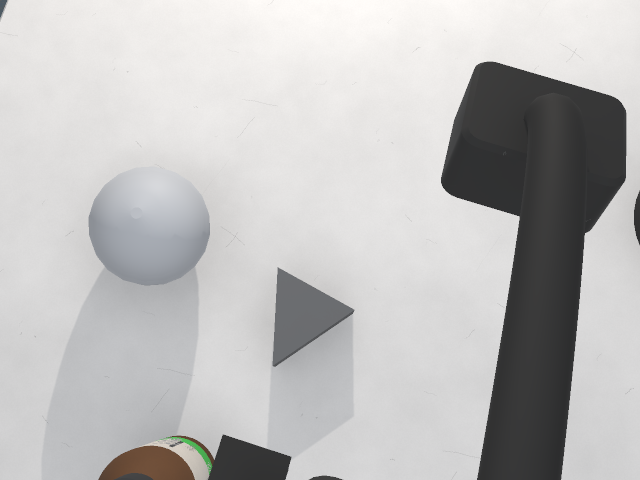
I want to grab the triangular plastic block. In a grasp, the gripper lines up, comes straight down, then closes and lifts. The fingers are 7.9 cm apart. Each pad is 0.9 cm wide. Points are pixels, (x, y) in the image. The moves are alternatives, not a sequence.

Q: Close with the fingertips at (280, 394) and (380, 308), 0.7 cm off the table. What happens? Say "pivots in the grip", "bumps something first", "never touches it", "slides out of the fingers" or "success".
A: never touches it

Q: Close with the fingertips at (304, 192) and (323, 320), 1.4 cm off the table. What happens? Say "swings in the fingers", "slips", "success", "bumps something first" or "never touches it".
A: bumps something first
